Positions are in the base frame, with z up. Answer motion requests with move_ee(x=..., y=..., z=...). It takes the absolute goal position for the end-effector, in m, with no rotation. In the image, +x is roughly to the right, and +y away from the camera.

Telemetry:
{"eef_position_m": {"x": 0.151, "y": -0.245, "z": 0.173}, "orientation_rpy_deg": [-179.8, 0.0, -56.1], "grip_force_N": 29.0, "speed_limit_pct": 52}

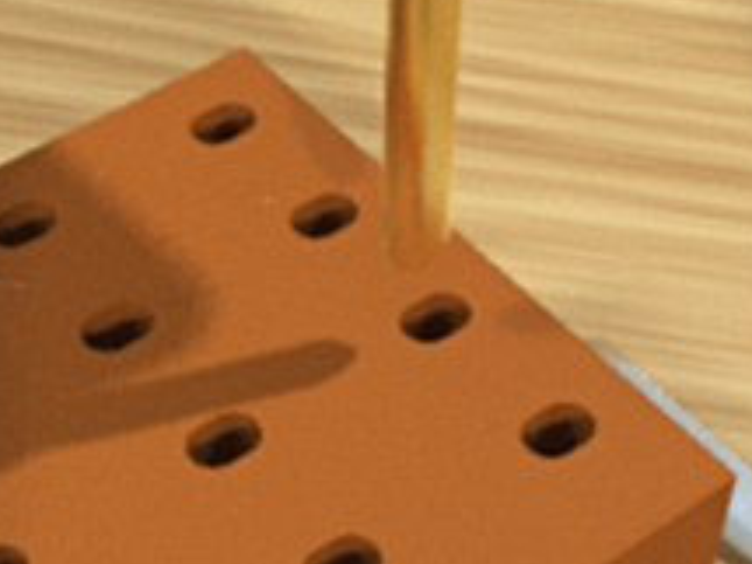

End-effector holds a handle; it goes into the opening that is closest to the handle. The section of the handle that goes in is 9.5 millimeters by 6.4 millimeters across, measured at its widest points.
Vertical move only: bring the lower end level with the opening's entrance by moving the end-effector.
move_ee(x=0.151, y=-0.245, z=0.158)
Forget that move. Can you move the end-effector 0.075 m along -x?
move_ee(x=0.076, y=-0.245, z=0.173)
